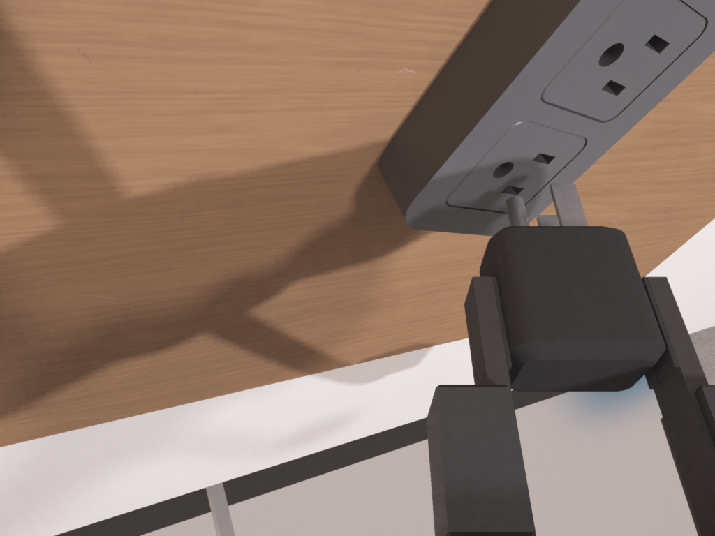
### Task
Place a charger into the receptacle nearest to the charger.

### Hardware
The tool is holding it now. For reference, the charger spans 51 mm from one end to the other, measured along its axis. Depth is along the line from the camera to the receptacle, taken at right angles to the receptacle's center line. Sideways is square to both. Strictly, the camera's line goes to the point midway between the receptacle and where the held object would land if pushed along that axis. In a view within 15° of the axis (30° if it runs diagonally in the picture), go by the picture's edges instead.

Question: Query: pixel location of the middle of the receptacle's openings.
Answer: (516, 172)

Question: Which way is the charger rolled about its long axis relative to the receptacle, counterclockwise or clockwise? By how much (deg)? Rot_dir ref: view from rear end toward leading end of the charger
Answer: Counterclockwise, 31°

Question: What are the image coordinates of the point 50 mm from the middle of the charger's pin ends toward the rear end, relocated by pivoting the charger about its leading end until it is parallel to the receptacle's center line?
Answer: (647, 363)

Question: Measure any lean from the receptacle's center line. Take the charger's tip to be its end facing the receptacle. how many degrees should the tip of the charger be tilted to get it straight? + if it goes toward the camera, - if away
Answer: +15°

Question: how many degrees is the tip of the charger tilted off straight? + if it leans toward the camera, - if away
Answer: -15°

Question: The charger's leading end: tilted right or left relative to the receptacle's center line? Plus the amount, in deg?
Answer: Right, 15°

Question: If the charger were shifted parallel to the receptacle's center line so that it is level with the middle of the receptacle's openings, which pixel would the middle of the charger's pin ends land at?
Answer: (519, 176)

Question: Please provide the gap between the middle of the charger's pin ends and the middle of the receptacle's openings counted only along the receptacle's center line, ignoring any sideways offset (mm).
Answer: 9.1 mm

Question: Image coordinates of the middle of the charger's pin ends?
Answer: (535, 200)

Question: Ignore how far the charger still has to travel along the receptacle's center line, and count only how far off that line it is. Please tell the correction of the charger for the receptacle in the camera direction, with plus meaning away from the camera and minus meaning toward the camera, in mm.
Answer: -2.5 mm

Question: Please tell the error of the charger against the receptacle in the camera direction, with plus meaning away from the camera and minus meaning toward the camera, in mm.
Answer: +2.5 mm
